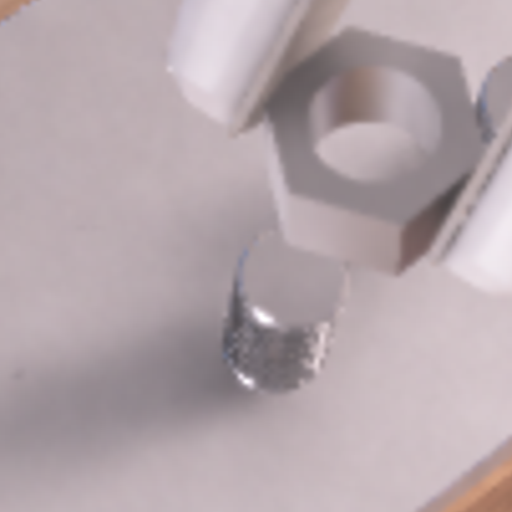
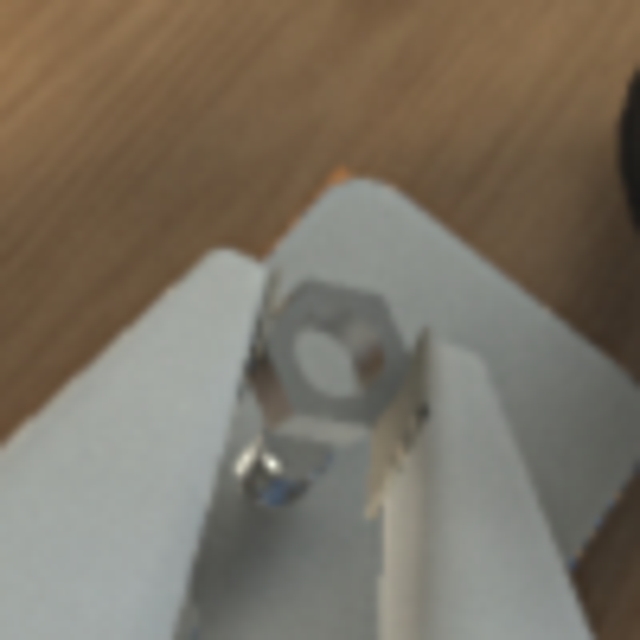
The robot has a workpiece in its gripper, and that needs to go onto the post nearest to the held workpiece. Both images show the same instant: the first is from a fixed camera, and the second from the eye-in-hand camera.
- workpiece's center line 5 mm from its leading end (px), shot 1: (373, 138)
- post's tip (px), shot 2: (298, 442)
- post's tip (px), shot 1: (292, 276)
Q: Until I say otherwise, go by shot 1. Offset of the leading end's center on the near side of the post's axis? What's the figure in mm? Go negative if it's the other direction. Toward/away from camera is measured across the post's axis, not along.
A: 1
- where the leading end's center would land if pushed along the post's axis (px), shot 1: (334, 296)
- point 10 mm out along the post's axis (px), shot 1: (309, 215)
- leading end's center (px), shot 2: (313, 374)
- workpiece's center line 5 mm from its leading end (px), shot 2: (332, 358)
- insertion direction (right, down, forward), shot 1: [-0.06, 0.50, 0.86]
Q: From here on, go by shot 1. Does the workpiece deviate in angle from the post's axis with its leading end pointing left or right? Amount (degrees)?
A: right, 6°
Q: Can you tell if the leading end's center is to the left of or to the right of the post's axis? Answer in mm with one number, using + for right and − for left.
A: 3
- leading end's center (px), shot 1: (370, 178)
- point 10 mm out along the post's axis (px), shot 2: (322, 412)
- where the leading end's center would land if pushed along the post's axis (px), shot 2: (268, 435)
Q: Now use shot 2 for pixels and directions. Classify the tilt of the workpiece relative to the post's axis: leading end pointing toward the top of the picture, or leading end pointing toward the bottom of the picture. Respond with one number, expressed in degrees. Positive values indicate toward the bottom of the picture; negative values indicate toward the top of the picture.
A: -2
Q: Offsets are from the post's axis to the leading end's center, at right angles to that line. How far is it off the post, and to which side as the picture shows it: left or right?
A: 3 mm to the left
